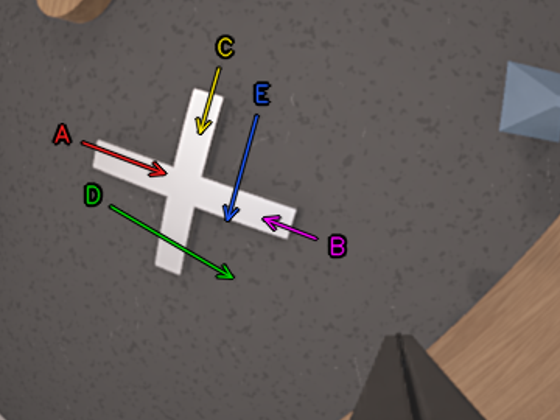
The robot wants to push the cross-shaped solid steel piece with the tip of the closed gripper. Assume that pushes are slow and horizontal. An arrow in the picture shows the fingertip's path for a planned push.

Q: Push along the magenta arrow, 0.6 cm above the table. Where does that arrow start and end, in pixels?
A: From (316, 238) to (264, 218)

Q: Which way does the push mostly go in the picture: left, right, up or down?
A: left

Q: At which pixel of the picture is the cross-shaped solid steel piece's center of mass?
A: (187, 185)

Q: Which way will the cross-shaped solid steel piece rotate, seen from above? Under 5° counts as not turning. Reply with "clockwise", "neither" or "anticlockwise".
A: neither
